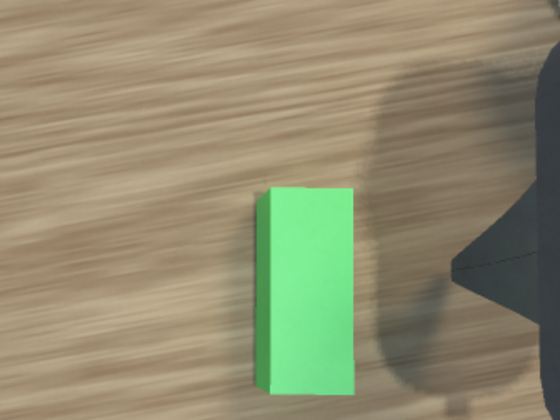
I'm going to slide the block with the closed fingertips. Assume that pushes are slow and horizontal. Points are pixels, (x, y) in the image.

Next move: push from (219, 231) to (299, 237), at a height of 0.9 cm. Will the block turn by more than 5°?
Yes.
